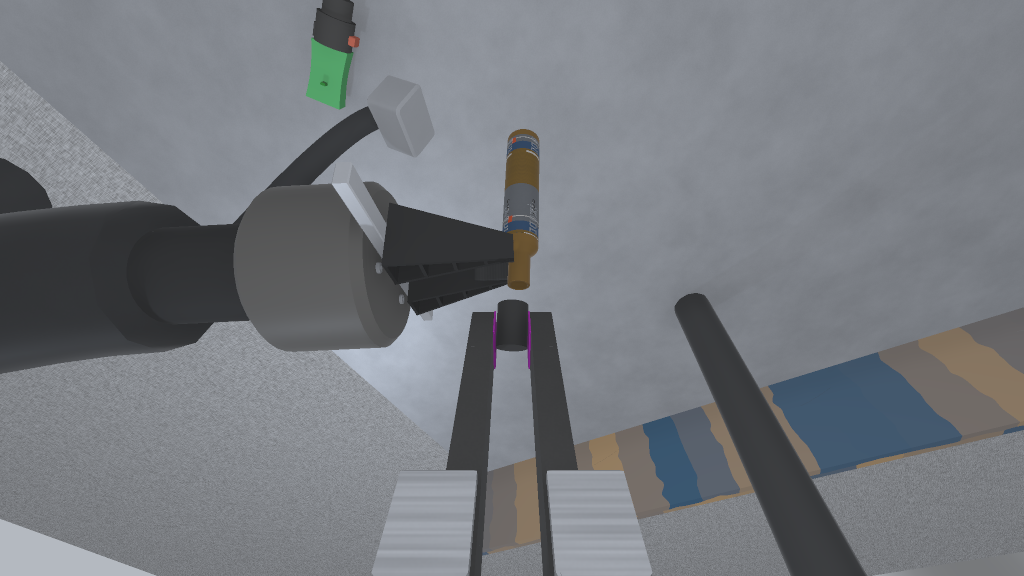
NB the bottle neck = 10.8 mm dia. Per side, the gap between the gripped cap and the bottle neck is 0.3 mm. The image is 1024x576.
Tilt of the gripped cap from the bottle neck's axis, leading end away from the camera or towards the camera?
towards
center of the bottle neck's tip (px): [518, 285]
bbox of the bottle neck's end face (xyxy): [507, 280, 529, 290]
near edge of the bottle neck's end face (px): [518, 280]
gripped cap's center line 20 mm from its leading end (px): [511, 346]
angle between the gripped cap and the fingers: 40°
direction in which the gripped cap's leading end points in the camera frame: [0.04, -0.93, 0.36]
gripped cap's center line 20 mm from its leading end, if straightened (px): [511, 345]
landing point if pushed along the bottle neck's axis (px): [513, 285]
